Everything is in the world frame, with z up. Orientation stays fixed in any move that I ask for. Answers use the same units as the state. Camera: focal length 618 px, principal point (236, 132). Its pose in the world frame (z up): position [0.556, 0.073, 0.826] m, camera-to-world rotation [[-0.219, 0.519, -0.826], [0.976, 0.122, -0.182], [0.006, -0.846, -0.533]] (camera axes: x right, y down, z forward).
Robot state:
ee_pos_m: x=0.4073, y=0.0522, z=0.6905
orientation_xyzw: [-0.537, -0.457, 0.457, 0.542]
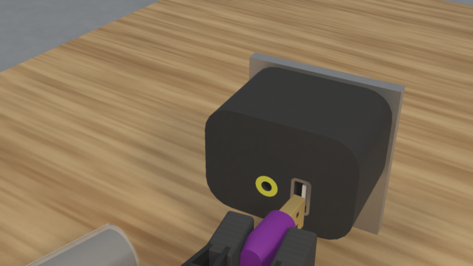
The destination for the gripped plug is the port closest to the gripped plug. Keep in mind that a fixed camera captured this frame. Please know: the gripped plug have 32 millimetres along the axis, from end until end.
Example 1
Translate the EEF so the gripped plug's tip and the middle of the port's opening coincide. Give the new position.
x=0.4001, y=0.0517, z=0.6905
